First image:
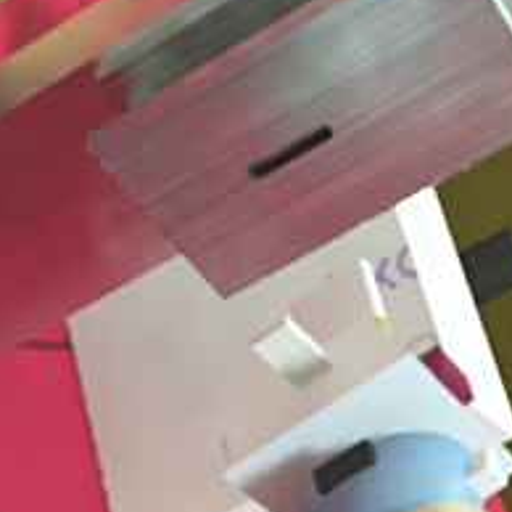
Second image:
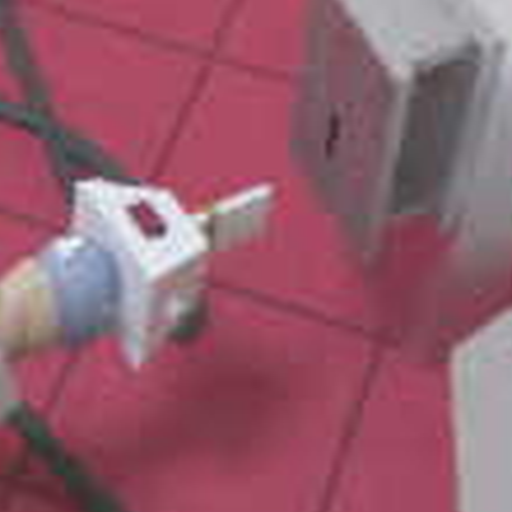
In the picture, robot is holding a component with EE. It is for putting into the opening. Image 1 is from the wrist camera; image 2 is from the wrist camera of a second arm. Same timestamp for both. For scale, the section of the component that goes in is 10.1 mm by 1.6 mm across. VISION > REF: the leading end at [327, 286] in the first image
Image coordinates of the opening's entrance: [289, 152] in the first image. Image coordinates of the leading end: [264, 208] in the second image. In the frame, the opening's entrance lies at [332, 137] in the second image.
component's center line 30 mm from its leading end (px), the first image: [384, 498]
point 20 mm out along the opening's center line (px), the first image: [293, 264]
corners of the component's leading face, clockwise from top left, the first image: [286, 306], [360, 257], [368, 266], [295, 314]
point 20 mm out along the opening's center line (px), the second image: [212, 180]
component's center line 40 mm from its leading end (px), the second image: [23, 313]
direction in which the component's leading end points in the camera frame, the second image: [0.84, -0.31, 0.44]
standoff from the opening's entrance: 15.2 mm
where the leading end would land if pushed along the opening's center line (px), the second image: [355, 174]
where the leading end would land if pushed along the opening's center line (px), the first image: [322, 202]
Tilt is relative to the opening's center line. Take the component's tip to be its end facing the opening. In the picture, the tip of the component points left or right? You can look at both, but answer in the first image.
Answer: left
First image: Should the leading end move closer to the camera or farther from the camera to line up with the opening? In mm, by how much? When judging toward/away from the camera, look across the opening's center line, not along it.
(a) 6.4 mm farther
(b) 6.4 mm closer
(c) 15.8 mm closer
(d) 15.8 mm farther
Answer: b
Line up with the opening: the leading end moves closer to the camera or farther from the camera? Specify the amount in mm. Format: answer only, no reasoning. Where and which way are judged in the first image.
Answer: closer, 6.4 mm
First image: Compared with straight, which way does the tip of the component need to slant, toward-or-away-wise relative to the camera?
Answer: Away from the camera
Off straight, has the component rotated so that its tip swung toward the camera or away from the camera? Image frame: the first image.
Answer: Toward the camera
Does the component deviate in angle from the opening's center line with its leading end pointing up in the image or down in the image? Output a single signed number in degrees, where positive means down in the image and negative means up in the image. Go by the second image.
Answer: -3
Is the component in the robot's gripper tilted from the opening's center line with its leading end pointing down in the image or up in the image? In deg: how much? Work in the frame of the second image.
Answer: up, 3°
